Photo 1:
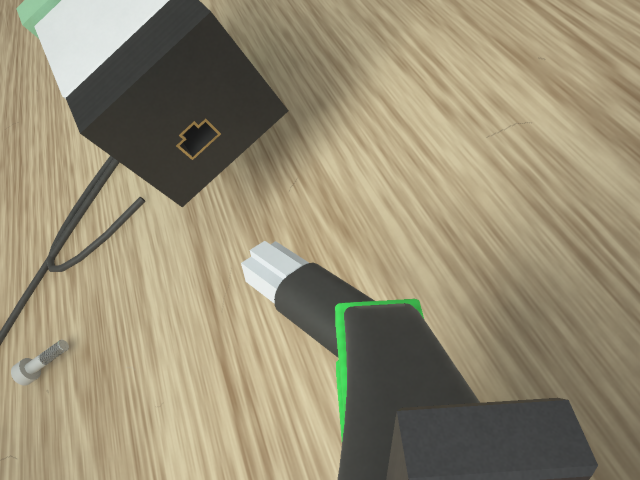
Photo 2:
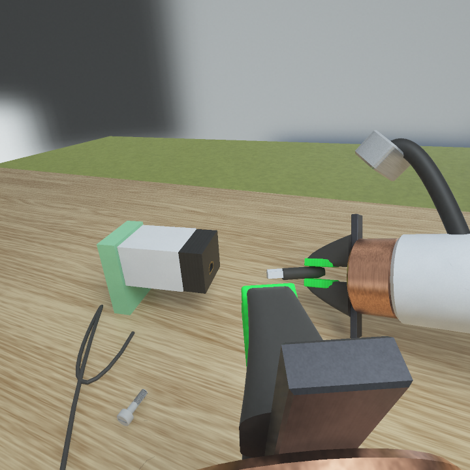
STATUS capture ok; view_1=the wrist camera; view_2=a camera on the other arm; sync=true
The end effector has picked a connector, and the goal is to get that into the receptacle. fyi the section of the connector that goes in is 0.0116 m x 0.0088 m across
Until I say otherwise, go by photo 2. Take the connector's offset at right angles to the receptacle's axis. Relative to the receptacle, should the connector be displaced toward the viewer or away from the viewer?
Away from the viewer

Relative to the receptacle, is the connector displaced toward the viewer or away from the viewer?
Toward the viewer

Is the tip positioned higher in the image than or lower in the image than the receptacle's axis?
Lower

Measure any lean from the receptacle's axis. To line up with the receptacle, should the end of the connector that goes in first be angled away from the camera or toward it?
away

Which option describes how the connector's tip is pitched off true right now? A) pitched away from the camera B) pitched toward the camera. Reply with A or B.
B

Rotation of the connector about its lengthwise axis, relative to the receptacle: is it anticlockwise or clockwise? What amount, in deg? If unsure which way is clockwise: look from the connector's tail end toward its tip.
Clockwise, 30°

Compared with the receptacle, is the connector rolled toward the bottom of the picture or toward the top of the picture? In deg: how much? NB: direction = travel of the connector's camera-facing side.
Up, 30°

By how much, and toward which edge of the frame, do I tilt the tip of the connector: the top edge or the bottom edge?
9° toward the top edge

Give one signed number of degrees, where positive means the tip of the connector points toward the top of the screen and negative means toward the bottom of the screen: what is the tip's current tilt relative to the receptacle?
-9
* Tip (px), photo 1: (260, 260)
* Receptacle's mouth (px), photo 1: (198, 139)
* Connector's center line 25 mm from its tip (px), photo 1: (324, 306)
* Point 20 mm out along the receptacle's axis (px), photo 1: (220, 170)
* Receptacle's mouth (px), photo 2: (211, 267)
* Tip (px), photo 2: (267, 275)
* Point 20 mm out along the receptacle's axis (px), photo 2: (229, 269)
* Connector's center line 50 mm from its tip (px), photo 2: (317, 271)
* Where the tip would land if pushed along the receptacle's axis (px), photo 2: (209, 269)
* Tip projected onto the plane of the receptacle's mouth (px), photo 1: (186, 148)
